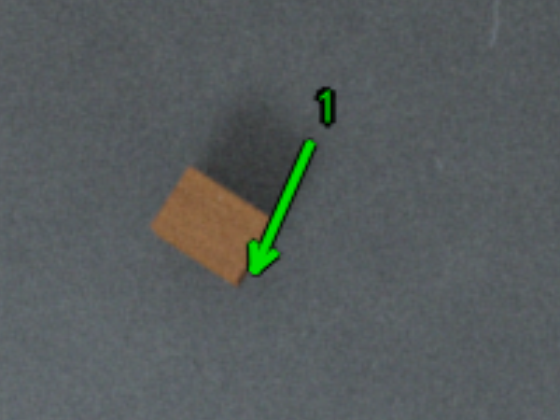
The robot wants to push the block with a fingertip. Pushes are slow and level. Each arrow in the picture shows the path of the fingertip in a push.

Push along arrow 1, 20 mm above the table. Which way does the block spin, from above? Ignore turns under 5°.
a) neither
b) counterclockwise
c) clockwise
c
